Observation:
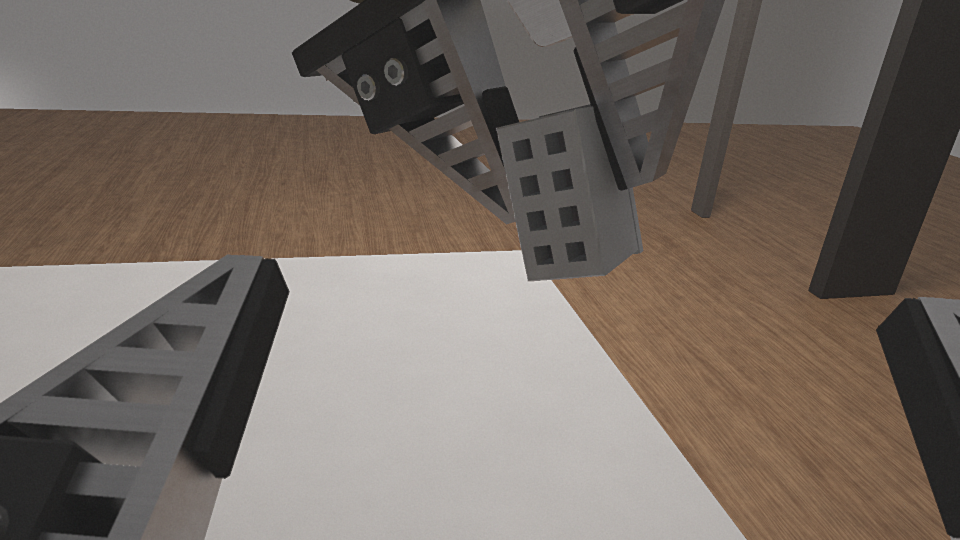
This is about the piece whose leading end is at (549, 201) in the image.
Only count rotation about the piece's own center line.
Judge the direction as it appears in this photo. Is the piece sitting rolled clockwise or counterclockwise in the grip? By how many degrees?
clockwise, 8 degrees
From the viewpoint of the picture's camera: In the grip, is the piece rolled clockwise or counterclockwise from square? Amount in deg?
clockwise, 8 degrees
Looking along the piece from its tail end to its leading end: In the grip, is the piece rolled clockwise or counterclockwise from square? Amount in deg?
counterclockwise, 8 degrees
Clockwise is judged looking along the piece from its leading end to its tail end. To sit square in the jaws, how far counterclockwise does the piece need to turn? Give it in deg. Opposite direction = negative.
8
